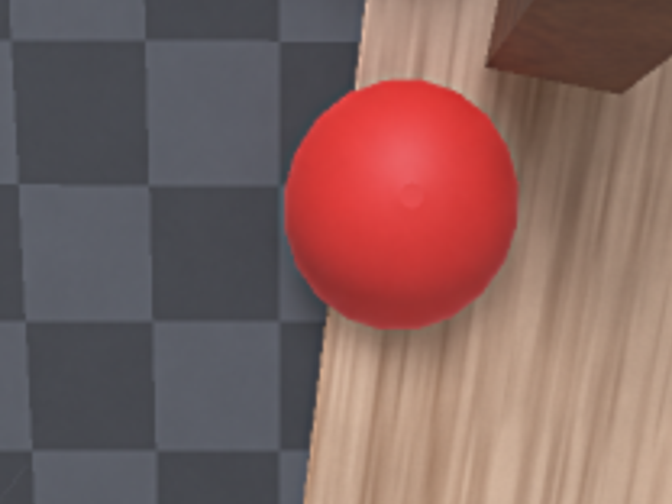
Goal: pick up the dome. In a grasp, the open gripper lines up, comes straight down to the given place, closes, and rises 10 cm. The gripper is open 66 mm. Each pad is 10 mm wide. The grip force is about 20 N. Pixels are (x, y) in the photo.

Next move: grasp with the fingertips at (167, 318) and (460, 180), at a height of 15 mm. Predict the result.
A finger hits the dome on the way in.
